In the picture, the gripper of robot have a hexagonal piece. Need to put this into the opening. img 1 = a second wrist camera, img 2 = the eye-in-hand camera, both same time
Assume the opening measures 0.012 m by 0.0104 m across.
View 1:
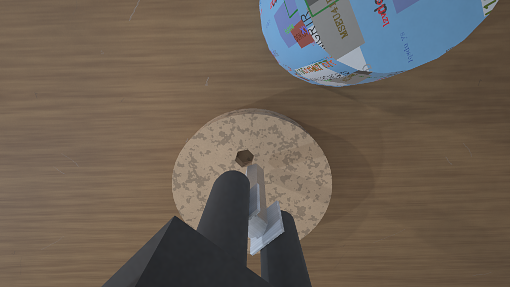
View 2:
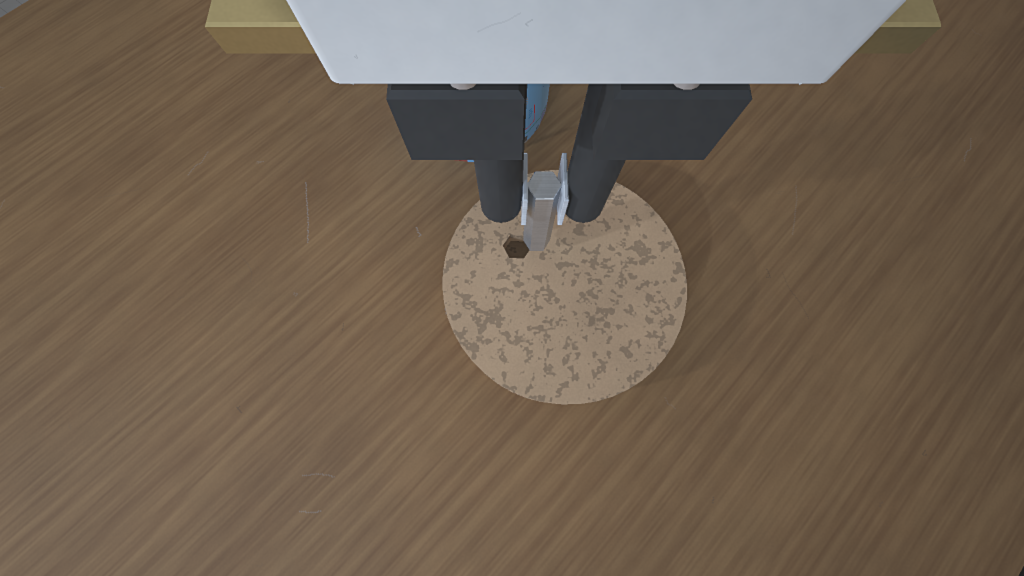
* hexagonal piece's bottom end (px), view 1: [254, 171]
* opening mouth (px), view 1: [244, 158]
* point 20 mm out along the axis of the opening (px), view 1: [242, 175]
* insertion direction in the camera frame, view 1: [0.00, -0.33, 0.94]
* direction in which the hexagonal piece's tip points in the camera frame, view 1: [0.01, -0.33, 0.94]
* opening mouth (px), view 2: [517, 246]
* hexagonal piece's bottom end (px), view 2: [536, 240]
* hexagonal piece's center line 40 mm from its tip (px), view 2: [543, 190]
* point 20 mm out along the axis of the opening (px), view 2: [517, 226]
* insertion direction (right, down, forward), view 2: [0.00, 0.27, 0.96]
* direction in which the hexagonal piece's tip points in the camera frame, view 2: [0.01, 0.26, 0.96]
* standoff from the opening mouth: 6.3 mm
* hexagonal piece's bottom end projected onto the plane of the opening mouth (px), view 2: [535, 245]
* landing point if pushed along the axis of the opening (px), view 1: [254, 166]
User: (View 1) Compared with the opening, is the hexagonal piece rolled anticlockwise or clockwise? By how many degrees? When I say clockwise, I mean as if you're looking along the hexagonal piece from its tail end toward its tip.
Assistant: anticlockwise, 3 deg
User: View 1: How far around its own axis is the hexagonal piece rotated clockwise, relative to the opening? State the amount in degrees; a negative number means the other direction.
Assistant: -3
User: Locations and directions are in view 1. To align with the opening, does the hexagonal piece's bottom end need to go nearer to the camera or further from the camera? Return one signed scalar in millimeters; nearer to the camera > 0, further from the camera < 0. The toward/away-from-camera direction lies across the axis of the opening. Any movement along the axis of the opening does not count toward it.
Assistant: 4.9
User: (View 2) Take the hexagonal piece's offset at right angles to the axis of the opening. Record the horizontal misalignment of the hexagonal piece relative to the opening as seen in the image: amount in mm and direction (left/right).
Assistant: 7.6 mm right
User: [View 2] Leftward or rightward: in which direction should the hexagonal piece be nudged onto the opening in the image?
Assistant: Leftward
